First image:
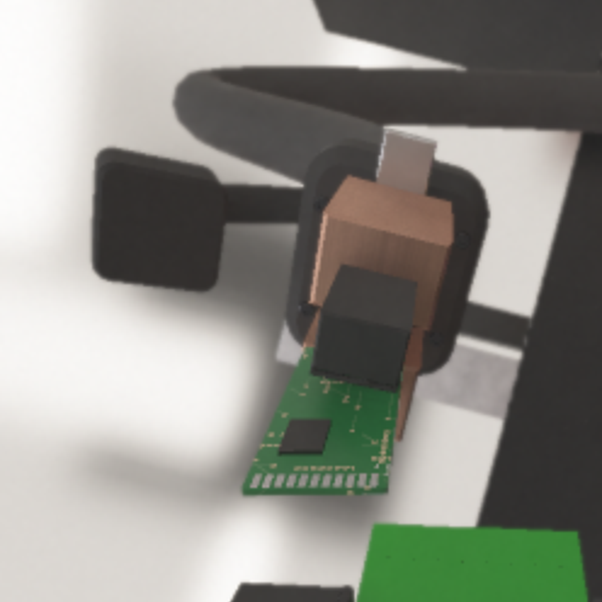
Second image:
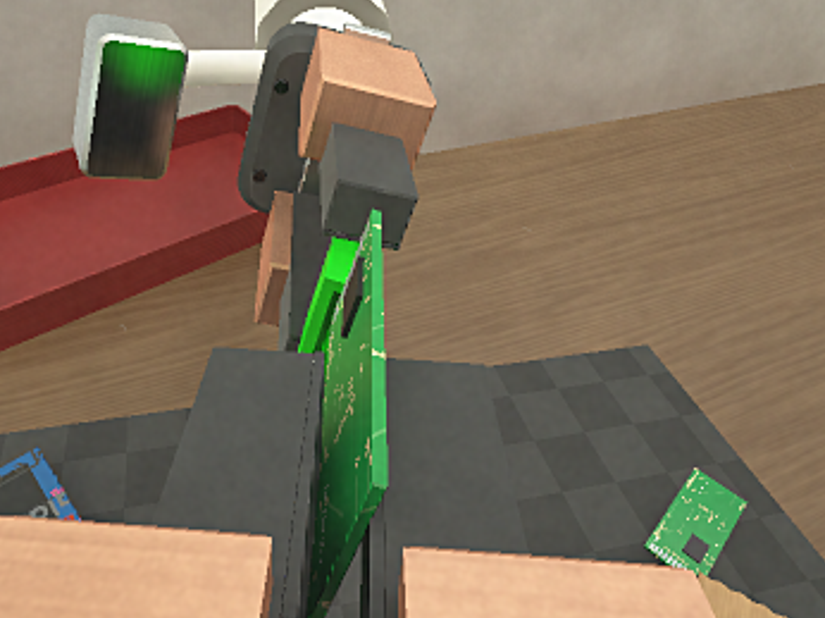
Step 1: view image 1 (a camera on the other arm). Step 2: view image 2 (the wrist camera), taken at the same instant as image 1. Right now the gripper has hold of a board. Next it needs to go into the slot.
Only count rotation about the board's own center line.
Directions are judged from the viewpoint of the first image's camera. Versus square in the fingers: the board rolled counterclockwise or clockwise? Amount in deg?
Counterclockwise, 15°
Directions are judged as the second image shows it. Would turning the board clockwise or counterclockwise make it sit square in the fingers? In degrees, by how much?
Counterclockwise, 15°
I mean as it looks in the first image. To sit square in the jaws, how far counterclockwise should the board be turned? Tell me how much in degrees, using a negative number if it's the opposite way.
-15
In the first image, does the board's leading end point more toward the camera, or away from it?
Toward
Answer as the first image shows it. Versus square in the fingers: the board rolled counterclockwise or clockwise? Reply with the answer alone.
Counterclockwise
